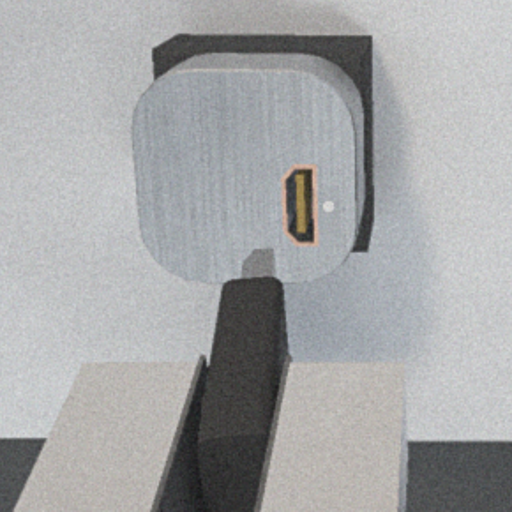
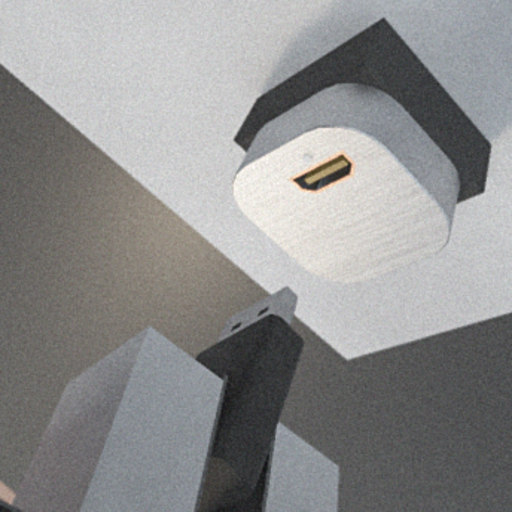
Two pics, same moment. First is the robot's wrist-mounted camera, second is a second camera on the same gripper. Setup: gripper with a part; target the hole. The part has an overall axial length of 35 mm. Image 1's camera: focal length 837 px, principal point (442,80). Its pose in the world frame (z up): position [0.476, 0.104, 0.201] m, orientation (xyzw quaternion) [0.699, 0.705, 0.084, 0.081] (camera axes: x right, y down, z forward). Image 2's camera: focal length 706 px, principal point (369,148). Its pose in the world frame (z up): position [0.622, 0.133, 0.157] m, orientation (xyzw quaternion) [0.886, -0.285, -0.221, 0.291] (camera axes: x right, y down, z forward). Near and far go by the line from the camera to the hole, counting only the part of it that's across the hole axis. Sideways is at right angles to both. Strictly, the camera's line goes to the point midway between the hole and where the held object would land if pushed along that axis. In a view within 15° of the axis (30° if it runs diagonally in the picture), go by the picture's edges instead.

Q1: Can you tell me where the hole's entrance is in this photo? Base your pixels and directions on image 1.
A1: (299,205)
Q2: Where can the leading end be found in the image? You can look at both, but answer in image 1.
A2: (261,288)
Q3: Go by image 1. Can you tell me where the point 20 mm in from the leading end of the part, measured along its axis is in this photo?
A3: (251,392)
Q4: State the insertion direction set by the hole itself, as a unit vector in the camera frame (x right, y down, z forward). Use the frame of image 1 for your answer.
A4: [0.00, -0.23, 0.97]
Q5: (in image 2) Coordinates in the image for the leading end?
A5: (266,310)
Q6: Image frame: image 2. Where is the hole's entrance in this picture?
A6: (324,175)
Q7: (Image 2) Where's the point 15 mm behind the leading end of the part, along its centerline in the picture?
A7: (238,377)
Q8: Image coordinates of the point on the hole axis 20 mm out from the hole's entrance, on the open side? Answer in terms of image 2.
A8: (294,248)
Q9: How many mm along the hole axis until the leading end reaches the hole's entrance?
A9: 33.7 mm
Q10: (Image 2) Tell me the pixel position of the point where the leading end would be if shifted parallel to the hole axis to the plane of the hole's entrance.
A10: (321,176)
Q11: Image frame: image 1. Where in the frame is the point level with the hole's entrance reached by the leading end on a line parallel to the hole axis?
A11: (299,200)
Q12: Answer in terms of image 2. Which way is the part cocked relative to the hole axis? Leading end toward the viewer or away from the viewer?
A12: Away
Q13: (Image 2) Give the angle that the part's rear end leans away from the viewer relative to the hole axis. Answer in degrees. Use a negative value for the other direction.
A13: -14
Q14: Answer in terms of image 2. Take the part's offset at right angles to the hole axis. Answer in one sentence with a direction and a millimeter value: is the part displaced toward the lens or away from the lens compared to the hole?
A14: It is displaced 0.8 mm away from the lens.
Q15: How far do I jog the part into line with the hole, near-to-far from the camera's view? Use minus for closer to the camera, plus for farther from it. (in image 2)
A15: -0.8 mm
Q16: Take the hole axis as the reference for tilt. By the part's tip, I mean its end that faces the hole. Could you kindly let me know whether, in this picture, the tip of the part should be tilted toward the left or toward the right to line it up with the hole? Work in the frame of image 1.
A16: The tip should be tilted toward the right.
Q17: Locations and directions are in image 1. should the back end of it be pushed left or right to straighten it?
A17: left
